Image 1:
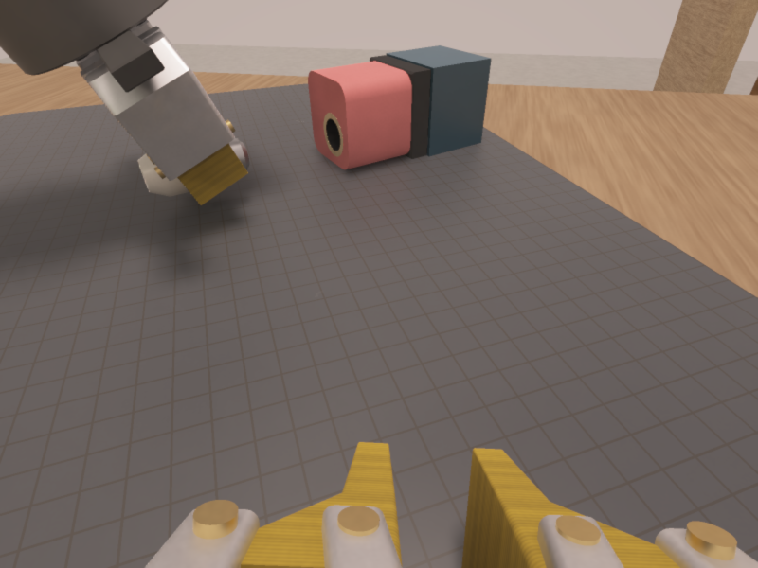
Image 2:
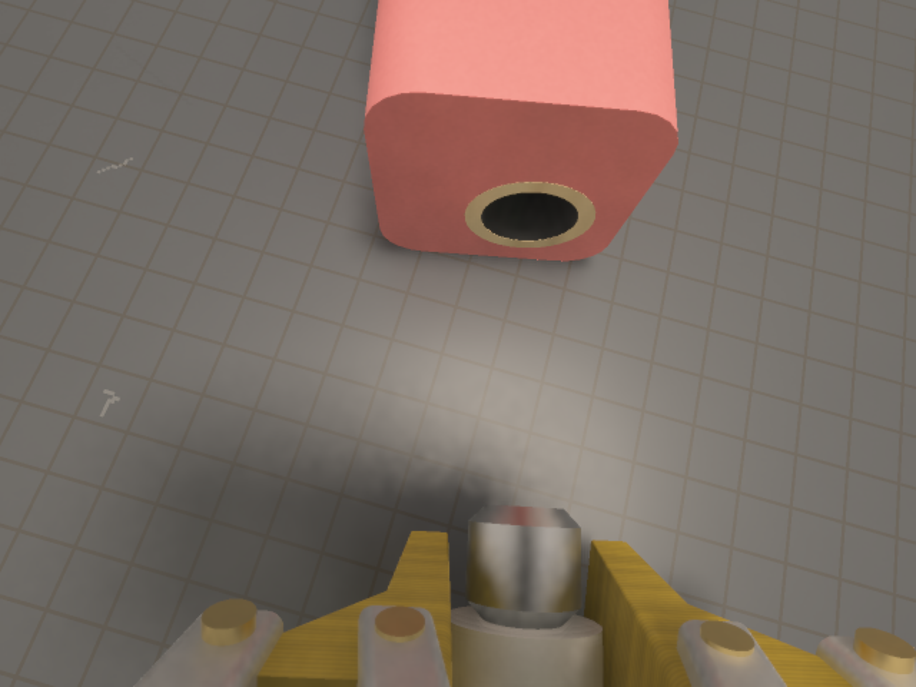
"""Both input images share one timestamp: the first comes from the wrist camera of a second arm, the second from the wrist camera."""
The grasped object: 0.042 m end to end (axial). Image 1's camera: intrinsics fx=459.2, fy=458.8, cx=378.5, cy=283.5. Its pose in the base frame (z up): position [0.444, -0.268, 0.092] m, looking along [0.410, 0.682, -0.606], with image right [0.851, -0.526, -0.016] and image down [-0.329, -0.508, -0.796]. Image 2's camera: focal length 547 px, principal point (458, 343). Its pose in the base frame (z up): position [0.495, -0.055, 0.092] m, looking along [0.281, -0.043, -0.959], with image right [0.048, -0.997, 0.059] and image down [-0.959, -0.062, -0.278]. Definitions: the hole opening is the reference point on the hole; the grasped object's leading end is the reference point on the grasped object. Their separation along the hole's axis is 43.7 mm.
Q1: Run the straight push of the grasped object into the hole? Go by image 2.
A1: Yes. It's lined up and straight, so push it straight in.

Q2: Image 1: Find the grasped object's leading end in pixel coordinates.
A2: (245, 154)

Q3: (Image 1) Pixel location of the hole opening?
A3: (333, 135)

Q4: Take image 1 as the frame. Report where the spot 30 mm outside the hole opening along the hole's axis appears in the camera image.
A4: (274, 147)

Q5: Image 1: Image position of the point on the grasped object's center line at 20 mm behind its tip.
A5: (199, 164)

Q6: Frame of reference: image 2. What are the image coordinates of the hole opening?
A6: (529, 218)

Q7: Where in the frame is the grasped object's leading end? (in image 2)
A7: (524, 506)

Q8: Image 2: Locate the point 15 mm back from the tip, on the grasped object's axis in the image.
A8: (521, 628)

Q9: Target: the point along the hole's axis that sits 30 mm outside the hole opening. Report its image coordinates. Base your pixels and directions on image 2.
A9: (526, 406)

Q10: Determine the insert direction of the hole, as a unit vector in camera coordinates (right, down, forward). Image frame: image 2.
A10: [0.05, -0.96, 0.28]

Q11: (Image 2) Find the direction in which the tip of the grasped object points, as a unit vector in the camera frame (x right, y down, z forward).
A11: [0.06, -0.96, 0.28]

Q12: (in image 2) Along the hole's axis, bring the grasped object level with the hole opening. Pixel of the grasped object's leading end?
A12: (529, 218)

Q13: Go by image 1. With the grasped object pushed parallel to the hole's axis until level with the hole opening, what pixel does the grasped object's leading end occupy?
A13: (333, 135)
